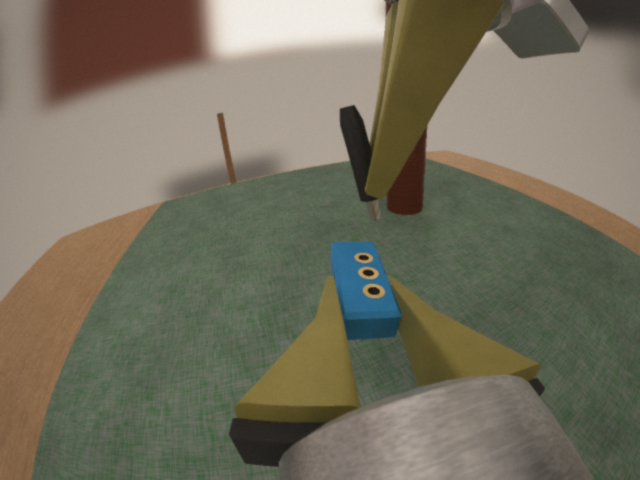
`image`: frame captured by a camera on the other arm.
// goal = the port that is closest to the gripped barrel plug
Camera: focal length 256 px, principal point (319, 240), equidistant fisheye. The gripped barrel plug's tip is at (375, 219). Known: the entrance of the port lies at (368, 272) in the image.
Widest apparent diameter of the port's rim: 12 px
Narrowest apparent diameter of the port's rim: 7 px
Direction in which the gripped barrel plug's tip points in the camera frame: [0.29, 0.86, 0.42]
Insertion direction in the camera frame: [-0.01, 0.88, 0.48]
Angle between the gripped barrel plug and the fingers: 32.3°
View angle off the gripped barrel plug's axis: 66.6°
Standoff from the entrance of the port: 28.9 mm
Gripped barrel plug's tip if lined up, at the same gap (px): (375, 221)
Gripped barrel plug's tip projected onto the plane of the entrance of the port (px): (369, 269)
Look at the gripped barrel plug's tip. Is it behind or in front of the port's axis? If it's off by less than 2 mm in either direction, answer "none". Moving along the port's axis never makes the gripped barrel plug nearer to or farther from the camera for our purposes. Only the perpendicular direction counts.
Behind
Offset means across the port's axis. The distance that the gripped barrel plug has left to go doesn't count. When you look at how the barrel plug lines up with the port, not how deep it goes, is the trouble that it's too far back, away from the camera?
Yes
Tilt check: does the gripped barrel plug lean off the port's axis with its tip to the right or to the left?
Right
